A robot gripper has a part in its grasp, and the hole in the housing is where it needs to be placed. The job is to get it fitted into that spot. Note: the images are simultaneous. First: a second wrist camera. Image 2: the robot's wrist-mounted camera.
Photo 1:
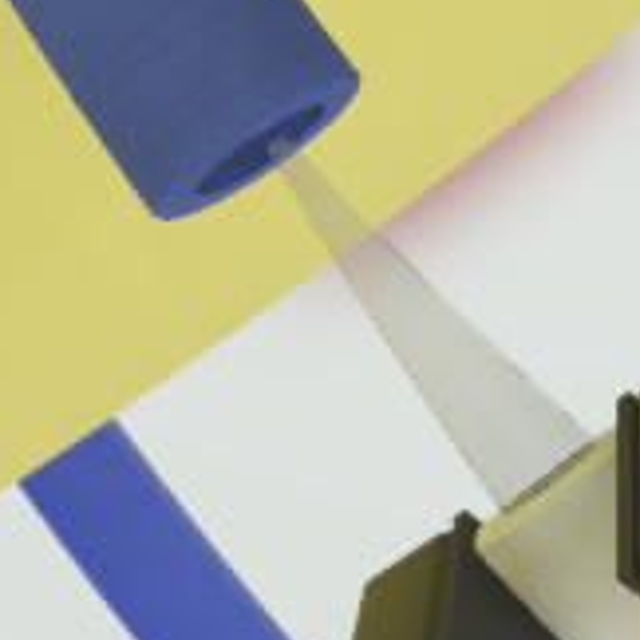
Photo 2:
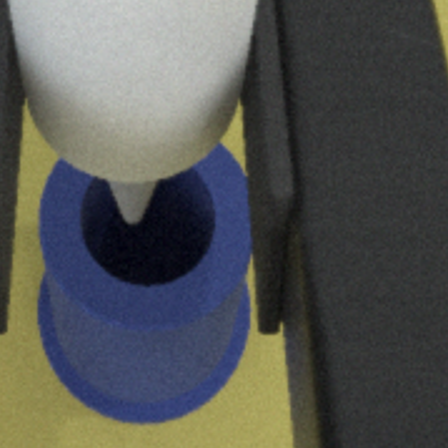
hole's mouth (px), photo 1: [260, 151]
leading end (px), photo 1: [275, 142]
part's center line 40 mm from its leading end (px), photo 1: [576, 505]
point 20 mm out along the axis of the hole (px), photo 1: [404, 335]
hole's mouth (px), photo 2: [147, 217]
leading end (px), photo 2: [132, 213]
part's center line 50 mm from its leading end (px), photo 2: [132, 13]
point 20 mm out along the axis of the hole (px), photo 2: [150, 152]
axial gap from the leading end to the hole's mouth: 0.02 cm
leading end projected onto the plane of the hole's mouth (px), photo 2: [132, 213]
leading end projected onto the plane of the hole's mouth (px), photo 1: [274, 141]
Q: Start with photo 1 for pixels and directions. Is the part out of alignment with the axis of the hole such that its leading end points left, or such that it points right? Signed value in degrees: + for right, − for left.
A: 0
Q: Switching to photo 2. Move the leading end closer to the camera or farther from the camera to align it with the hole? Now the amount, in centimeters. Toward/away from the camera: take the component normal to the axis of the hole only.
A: closer, 0.03 cm
